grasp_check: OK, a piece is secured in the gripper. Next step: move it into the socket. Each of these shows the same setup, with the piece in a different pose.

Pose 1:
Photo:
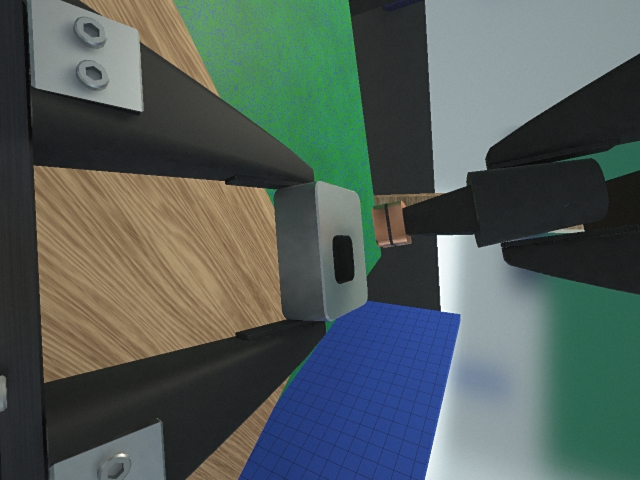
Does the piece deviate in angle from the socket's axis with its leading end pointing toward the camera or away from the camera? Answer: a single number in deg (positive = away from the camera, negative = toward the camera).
-8

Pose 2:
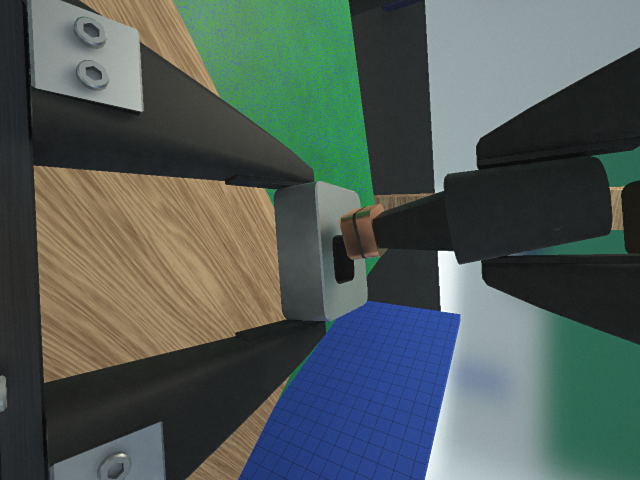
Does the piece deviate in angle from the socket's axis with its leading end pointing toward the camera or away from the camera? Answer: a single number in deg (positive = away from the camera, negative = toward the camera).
0

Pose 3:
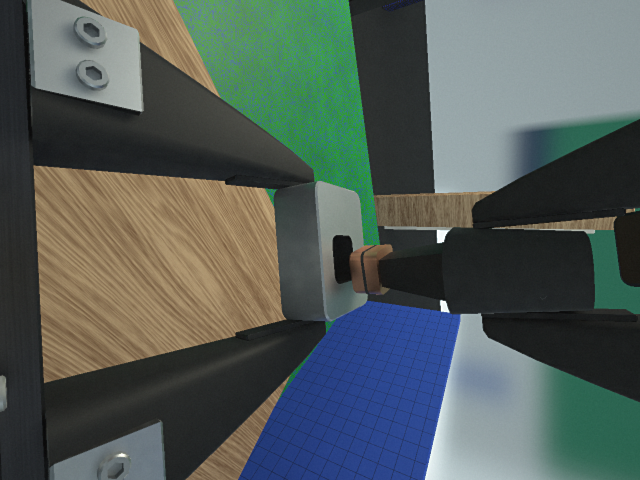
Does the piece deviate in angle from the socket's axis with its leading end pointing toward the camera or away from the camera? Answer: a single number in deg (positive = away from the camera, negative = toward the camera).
5

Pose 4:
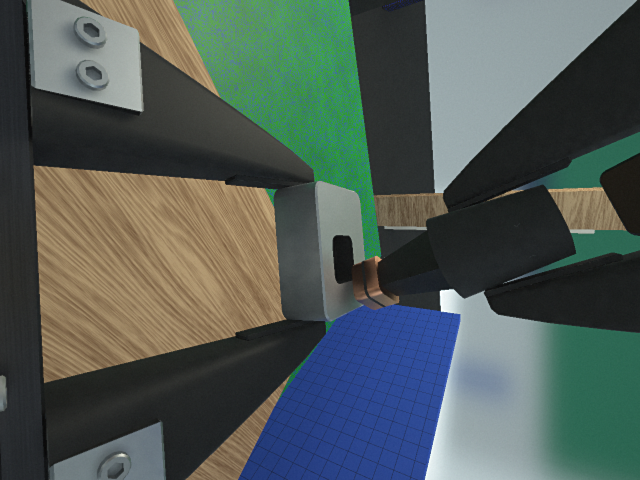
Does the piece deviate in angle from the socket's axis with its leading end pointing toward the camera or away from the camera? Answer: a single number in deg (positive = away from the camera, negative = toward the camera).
4

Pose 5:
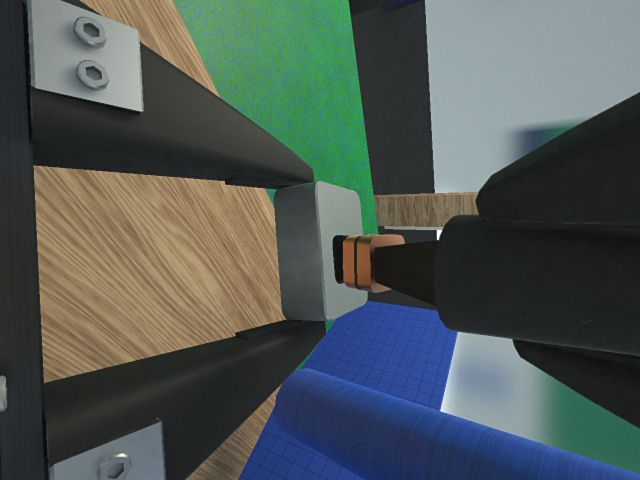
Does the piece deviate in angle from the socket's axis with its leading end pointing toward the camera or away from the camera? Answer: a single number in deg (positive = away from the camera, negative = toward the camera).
21

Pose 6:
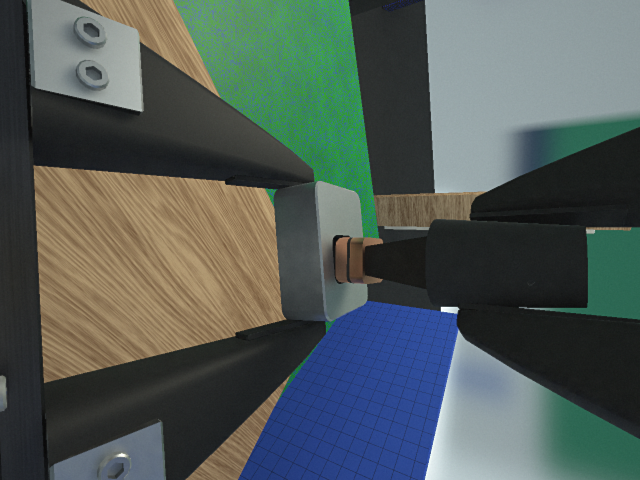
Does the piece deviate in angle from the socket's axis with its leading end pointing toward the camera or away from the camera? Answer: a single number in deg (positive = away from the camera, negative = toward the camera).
7
